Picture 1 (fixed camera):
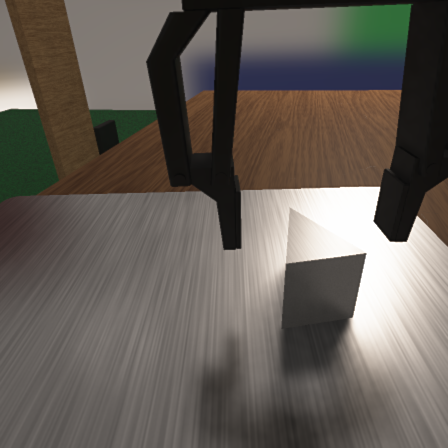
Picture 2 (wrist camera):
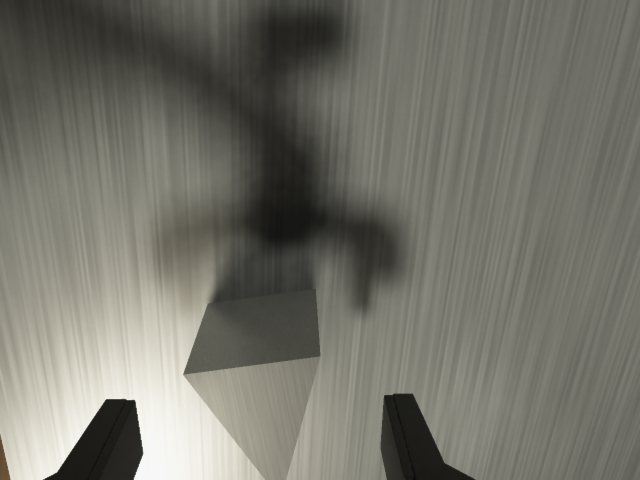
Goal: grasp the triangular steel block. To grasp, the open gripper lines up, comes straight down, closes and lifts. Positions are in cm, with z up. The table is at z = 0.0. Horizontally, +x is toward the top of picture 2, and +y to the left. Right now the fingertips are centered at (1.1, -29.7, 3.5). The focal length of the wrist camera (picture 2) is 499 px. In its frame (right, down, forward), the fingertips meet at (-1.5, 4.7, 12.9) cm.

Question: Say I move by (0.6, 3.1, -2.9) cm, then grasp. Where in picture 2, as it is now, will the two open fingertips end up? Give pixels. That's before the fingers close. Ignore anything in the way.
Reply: (62, 345) and (268, 342)

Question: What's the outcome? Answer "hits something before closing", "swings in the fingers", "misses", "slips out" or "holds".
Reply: hits something before closing
